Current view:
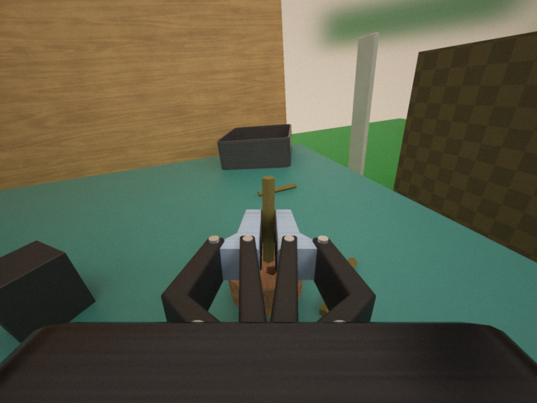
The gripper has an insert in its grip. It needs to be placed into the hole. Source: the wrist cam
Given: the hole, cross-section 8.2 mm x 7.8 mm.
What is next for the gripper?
Tilt the insert's top 5° left and 4° towards the camera, pivoting on its bottom. Twist it 6° counterclockwise, as seen from its top. Shift the insert 1.4 mm right and 2.4 mm towards the camera. Then push it straight in.
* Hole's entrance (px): [271, 270]
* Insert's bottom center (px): [268, 259]
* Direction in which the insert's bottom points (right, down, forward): [0.00, 0.92, 0.38]
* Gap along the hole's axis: 6.8 mm
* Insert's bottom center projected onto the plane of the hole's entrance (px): [269, 267]
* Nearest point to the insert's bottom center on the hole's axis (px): [270, 262]
